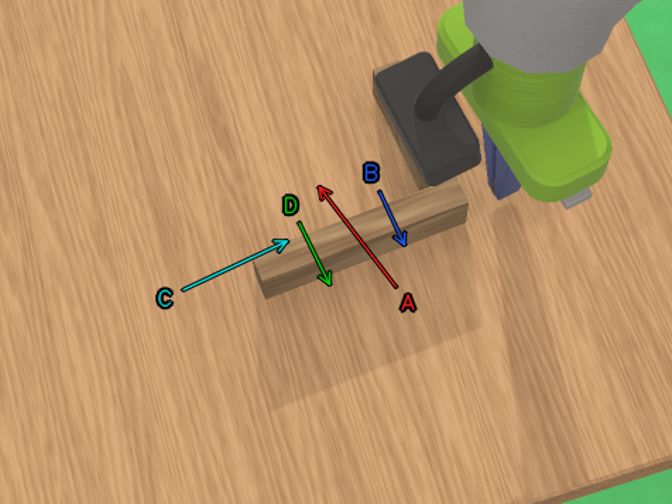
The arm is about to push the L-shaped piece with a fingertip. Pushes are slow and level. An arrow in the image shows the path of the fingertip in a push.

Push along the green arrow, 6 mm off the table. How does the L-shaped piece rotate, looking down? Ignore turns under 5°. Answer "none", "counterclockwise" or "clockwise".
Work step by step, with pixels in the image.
The push goes from [299, 222] to [329, 284].
In the image, it goes mostly down.
The center of mass is at [382, 195]. Projected to the push's height, it's at [382, 201].
The push's line passes left of the center of mass.
Pushing down, left of the center of mass, turns it counterclockwise.
Answer: counterclockwise
